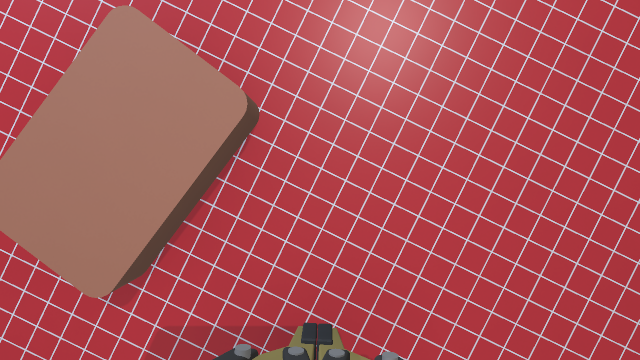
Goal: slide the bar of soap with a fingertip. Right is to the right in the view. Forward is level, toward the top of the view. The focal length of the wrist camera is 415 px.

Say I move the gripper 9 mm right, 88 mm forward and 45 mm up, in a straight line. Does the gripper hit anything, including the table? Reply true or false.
false
